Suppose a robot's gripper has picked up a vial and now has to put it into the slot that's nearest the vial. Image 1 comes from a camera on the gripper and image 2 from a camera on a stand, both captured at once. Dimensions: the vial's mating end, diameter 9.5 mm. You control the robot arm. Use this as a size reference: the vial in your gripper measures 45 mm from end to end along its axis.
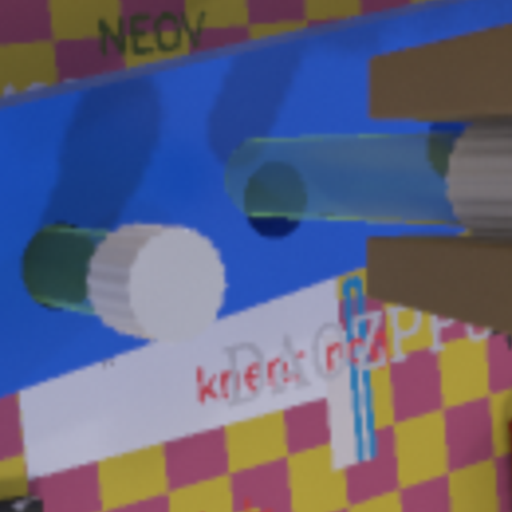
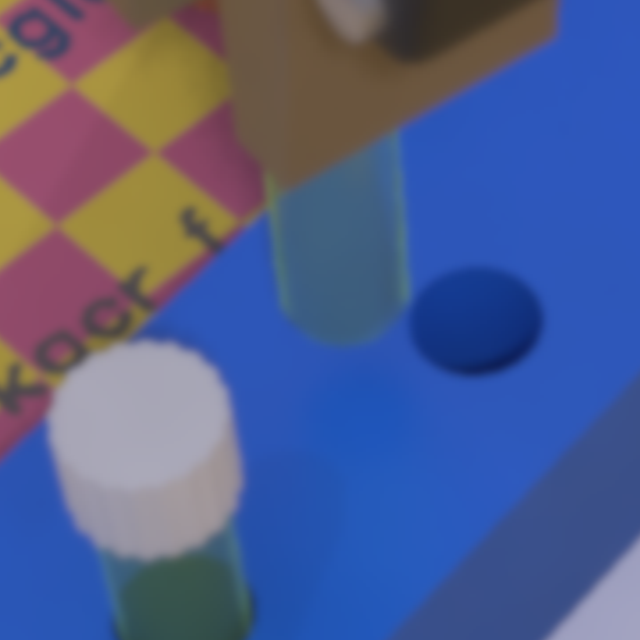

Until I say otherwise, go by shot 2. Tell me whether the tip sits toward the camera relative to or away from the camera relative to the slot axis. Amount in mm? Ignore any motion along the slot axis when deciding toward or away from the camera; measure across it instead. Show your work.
Shot 2: tip at [345, 300], slot at [475, 321]
Shot 1: tip at [252, 177], slot at [275, 199]
Let g be the gap along the axis, d the offset away from shot 2's camera, and s the offset to the right in shot 2
s ≈ -9.6 mm
In shot 2 it looks 2.3 mm out along the axis: 0.59 g + 0.81 d + 0.03 s = 2.3
In shot 1 it looks -2.7 mm across the axis (down is positive): -0.88 d + 0.48 s = -2.7
Solving: g = 7.4 mm, d = -2.2 mm
Final answer: toward, 2.2 mm
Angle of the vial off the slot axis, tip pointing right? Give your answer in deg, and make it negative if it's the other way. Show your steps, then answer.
Tip at [345, 300]
10 mm back along its center line: [337, 213]
If it were straight, that would be at [334, 216]
The difference has a component of 3.0 px right
At about 13.99 px/mm, that's 3.0 / 13.99 = 0.2 mm
Its tail end leans asin(0.2 / 10) = 1° that way, so its tip points left
Final answer: -1
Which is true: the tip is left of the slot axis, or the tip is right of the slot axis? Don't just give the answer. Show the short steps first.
Tip at [345, 300], slot at [475, 321]
Gap along the axis ≈ 7.4 mm
Pushed straight in, it lands at [352, 357]
Its miss has a component of 126.1 px left
Scale that way ≈ 13.16 px/mm
Offset = 126.1 / 13.16 = 9.6 mm
Final answer: left
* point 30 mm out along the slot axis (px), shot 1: [441, 208]
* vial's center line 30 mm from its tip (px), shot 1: [435, 178]
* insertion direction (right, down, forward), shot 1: [-0.51, -0.03, 0.86]
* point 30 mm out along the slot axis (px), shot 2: [455, 64]
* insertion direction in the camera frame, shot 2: [0.02, 0.58, 0.81]
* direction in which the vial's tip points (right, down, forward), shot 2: [0.01, 0.60, 0.80]
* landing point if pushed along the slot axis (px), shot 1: [218, 176]
